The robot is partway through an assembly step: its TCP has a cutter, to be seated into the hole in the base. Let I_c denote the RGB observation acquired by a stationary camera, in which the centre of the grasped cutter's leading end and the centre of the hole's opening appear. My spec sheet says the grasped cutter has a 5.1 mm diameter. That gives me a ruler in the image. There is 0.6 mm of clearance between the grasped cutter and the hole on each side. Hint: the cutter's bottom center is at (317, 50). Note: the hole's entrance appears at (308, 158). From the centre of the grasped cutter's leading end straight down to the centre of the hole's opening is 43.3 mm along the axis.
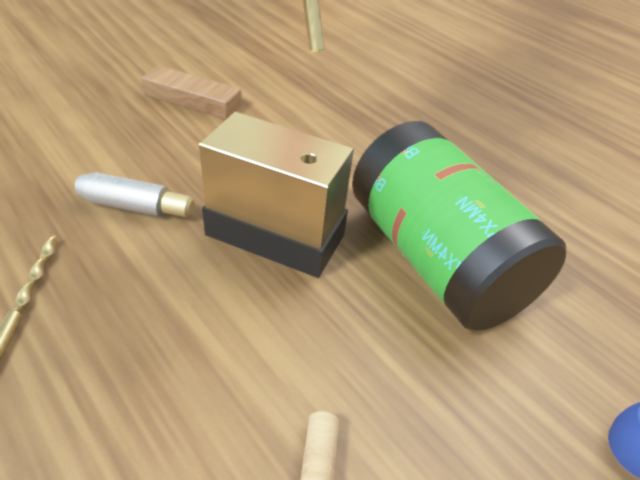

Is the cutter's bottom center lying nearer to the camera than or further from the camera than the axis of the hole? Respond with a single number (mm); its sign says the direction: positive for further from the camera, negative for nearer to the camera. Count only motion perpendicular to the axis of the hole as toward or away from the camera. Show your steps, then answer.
Bottom at (317, 50), hole at (308, 158)
Gap along the axis ≈ 43.3 mm
Pushed straight in, it lands at (308, 158)
Its miss has a component of 0.2 px nearer to the camera
Scale that way ≈ 1.53 px/mm
Offset = 0.2 / 1.53 = 0.1 mm
Answer: -0.1

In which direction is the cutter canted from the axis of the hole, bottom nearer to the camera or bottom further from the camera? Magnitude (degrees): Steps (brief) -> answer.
If it were straight, the cutter would be seen about 65° from end-on
It's seen about 83° from end-on
Its upper end leans 83 - 65 = 18° further from the camera, so its bottom points nearer to the camera
Answer: 18 deg nearer
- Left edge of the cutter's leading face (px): (310, 51)
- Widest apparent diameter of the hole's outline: 16 px
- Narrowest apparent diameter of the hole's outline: 10 px
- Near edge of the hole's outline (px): (308, 163)
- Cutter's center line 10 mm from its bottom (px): (312, 17)
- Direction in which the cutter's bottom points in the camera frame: [0.13, 0.88, 0.46]
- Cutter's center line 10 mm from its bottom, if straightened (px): (319, 19)
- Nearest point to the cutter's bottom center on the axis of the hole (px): (317, 50)
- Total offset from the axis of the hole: 0.1 mm
